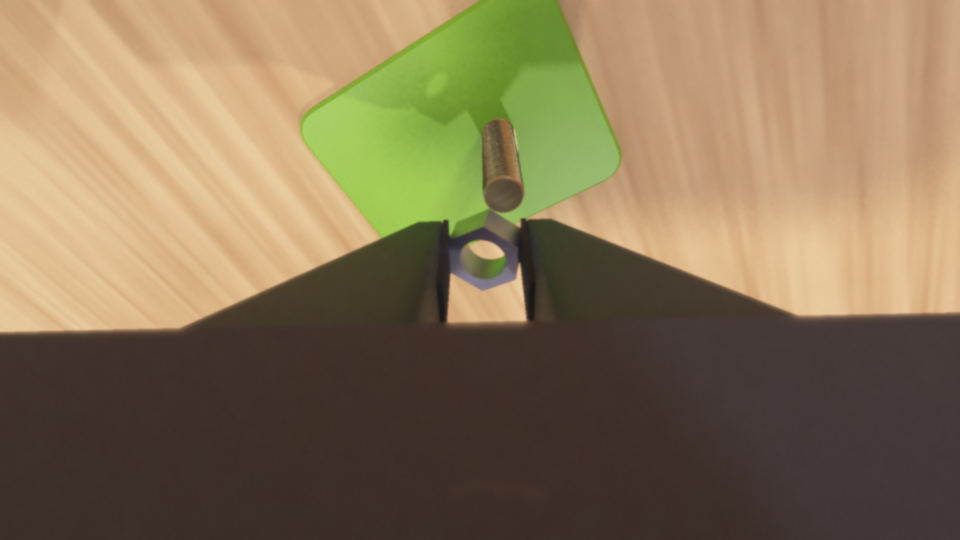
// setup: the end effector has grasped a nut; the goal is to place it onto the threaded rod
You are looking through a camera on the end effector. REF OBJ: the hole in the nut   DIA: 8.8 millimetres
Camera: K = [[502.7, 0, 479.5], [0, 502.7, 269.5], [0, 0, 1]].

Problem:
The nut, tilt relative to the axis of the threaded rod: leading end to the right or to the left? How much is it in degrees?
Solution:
10 degrees right
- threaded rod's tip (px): (503, 195)

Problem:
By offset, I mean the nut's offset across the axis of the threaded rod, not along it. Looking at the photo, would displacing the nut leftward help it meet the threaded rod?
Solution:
No

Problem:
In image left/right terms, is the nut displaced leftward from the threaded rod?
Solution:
Yes
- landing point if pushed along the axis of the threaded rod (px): (488, 237)

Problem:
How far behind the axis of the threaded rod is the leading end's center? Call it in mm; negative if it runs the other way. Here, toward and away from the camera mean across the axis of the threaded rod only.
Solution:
+9

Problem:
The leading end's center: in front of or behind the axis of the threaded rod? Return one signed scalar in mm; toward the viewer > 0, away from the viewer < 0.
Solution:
-9
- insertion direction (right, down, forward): [0.00, -0.59, 0.81]
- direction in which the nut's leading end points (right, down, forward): [0.18, -0.59, 0.79]
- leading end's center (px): (488, 240)
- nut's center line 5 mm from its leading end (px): (484, 254)
